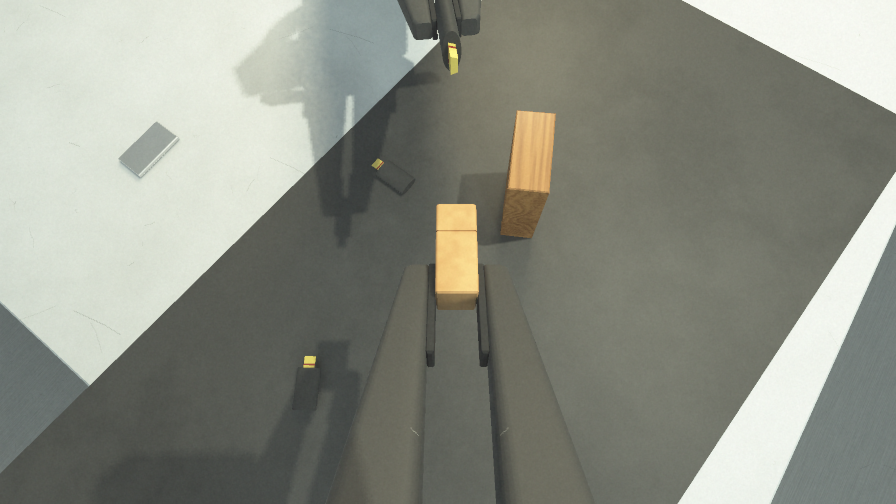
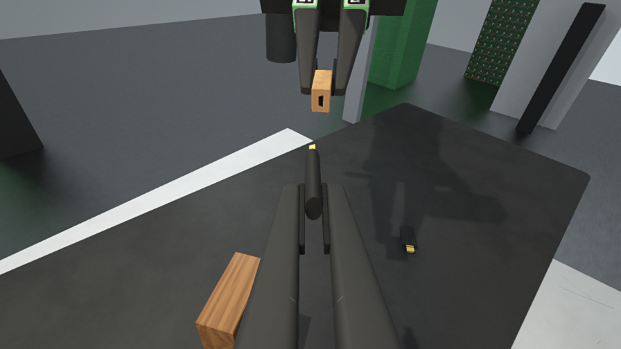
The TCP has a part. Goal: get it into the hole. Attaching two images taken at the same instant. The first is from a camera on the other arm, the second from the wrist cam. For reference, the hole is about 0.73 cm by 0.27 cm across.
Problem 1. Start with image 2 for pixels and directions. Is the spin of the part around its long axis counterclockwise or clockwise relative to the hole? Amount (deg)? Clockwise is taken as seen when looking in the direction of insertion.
Clockwise, 1°
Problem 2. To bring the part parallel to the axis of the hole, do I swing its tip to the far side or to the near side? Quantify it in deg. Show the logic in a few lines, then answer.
Tip at [312, 149]
30 mm back along its center line: [313, 208]
If it were straight, that would be at [303, 203]
The difference has a component of 3.8 px to the far side
At about 1.84 px/mm, that's 3.8 / 1.84 = 2.1 mm
Its back end leans asin(2.1 / 30) = 4° that way, so its tip points to the near side
=> Far side, 4°
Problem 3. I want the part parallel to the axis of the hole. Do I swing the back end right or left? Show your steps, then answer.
Tip at [312, 149]
30 mm back along its center line: [313, 208]
If it were straight, that would be at [303, 203]
The difference has a component of 10.8 px right
At about 2.85 px/mm, that's 10.8 / 2.85 = 3.8 mm
Its back end leans asin(3.8 / 30) = 7° that way, so its tip points left
=> Left
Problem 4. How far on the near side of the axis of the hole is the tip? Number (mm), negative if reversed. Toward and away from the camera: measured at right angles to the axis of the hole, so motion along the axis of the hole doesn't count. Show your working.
Image 2: tip at [312, 149], hole at [320, 101]
Image 1: tip at [454, 65], hole at [455, 217]
Let g be the gap along the axis, d the offset away from image 2's camera, and s the offset to the right in image 2
s ≈ -0.5 mm
In image 2 it looks 20.3 mm out along the axis: 0.49 g + 0.87 d = 20.3
In image 1 it looks 46.7 mm out along the axis: 0.88 g - 0.47 d - 0.05 s = 46.7
Solving: g = 50.4 mm, d = -5.0 mm
=> 5.0
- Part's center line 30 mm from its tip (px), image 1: [443, 7]
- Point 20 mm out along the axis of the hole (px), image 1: [455, 156]
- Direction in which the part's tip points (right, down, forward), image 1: [0.12, 0.87, -0.48]
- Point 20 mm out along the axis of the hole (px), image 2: [317, 120]
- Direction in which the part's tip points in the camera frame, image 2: [-0.02, -0.75, 0.67]
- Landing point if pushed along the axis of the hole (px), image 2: [321, 92]
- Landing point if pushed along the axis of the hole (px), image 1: [455, 207]
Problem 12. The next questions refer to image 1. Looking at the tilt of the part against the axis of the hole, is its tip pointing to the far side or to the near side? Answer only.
Near side
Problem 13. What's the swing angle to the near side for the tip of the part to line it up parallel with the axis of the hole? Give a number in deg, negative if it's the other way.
-5
